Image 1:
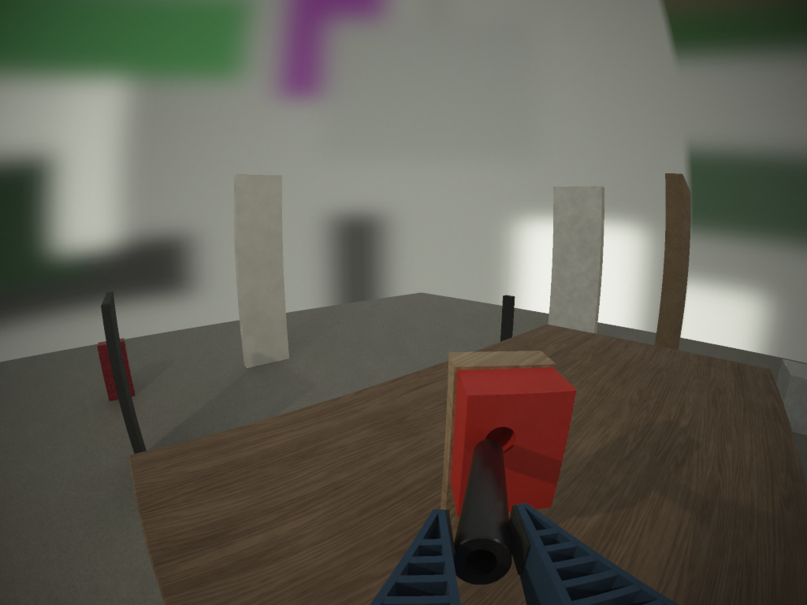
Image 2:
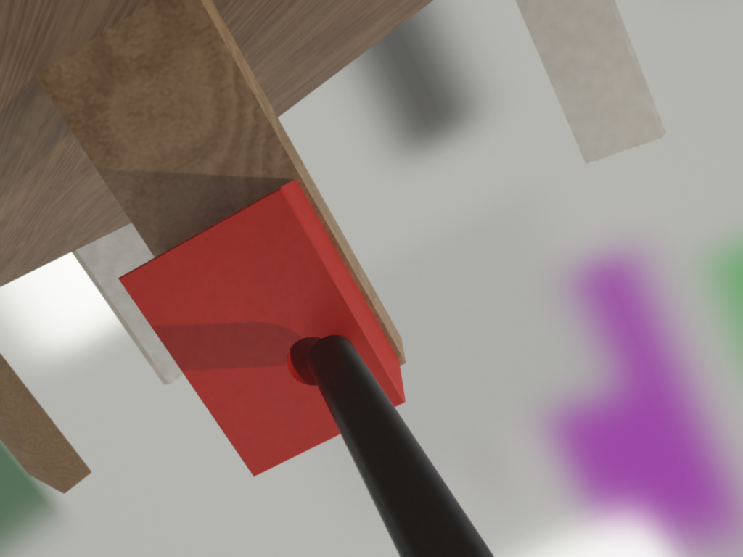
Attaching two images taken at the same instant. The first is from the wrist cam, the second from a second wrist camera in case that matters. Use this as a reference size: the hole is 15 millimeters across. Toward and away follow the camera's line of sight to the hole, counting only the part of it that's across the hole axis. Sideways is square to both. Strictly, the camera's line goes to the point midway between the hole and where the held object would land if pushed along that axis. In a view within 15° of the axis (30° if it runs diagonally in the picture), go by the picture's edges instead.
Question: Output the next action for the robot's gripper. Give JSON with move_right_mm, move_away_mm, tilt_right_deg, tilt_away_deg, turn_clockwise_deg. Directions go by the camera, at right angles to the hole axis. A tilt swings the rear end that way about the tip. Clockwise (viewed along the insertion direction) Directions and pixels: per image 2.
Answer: {"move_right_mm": -4.6, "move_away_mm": 5.8, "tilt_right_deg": -21, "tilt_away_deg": -5, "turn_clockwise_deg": 0}
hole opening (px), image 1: [500, 440]
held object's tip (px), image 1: [488, 453]
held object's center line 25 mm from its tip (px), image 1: [487, 471]
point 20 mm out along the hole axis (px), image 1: [511, 465]
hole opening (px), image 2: [312, 361]
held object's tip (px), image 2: [331, 356]
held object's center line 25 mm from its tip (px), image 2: [362, 411]
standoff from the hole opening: 8 mm
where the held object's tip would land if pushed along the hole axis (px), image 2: [332, 345]
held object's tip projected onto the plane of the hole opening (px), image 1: [484, 444]

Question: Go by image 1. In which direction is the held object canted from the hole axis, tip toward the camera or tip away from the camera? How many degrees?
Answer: away, 21°

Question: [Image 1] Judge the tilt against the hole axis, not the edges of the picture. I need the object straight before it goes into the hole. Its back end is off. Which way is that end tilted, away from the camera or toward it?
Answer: Toward the camera.
